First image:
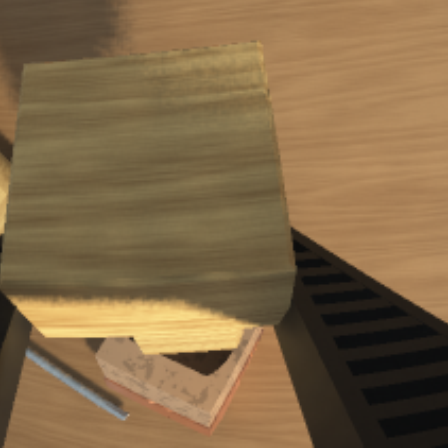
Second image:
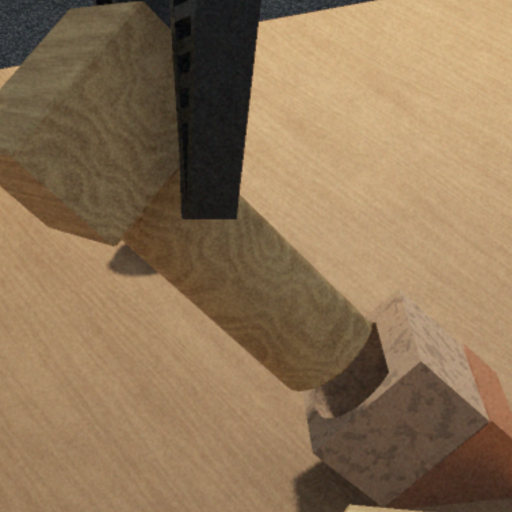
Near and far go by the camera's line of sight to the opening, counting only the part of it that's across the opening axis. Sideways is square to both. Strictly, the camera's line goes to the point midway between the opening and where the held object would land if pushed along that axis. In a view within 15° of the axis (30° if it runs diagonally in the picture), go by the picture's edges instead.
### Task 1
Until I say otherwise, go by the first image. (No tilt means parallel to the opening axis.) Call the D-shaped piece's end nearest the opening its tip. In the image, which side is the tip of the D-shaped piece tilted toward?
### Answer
Right
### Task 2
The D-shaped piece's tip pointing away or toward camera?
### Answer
away
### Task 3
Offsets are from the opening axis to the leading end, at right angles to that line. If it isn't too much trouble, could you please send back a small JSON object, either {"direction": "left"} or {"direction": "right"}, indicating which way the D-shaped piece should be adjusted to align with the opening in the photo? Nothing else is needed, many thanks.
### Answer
{"direction": "left"}
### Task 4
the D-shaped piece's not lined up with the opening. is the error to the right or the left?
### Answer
to the right
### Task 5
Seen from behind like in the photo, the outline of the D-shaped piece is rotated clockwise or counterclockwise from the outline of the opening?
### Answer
counterclockwise
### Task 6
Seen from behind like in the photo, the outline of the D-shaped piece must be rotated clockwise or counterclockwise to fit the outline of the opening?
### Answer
clockwise
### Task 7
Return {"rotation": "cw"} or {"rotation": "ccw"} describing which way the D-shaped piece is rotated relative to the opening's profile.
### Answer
{"rotation": "ccw"}
